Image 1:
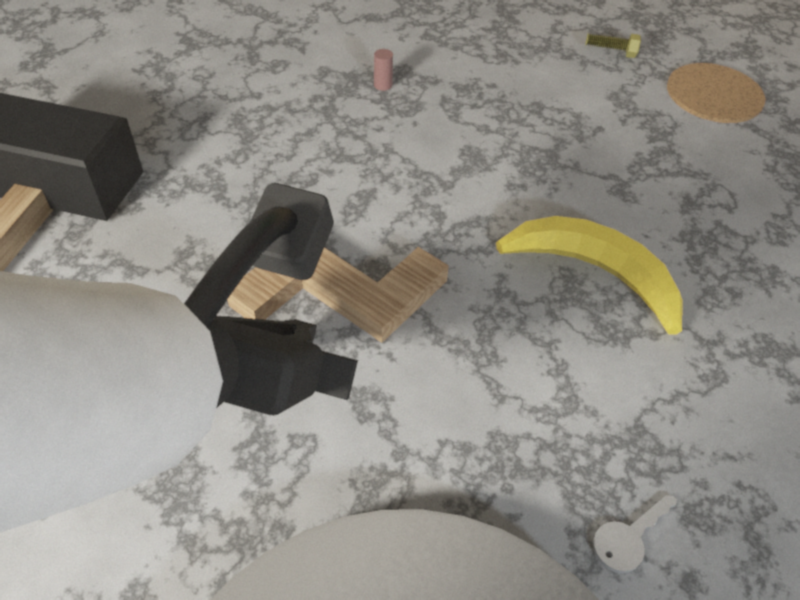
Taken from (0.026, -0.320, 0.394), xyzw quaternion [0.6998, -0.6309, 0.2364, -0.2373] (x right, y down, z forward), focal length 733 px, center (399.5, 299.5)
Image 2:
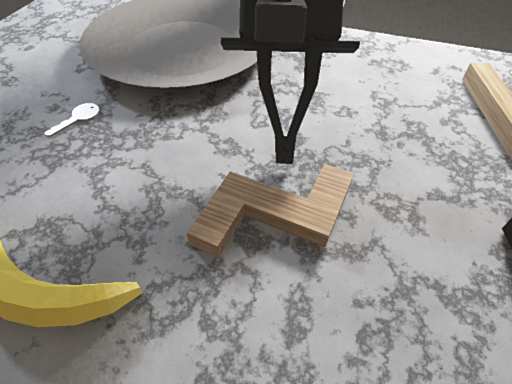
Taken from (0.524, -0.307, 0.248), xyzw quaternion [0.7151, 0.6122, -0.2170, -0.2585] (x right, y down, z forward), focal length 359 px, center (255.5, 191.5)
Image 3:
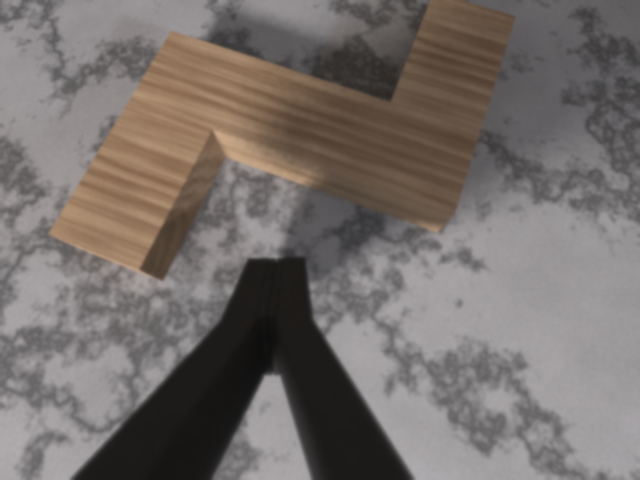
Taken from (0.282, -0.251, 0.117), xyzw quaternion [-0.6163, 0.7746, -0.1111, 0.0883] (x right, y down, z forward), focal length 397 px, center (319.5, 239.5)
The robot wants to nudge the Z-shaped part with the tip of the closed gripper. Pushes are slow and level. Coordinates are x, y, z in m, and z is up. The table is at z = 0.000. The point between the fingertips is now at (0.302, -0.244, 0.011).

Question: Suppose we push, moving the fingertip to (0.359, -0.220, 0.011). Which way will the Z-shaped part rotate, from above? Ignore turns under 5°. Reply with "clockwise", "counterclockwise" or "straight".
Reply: clockwise
